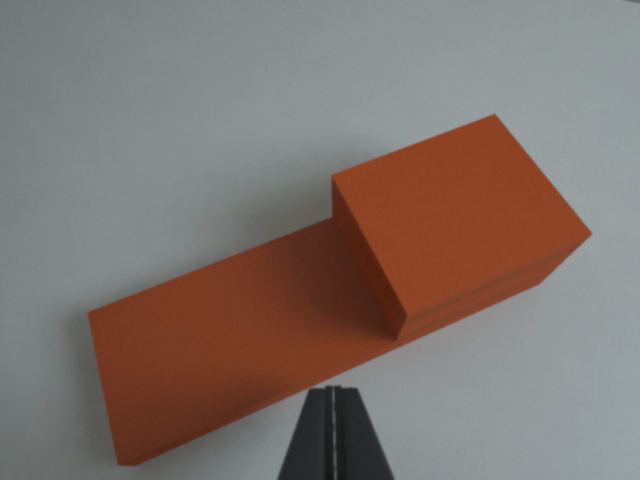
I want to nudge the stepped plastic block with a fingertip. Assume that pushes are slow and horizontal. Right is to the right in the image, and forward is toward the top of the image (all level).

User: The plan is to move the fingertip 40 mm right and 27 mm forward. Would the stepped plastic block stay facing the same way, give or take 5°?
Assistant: Yes
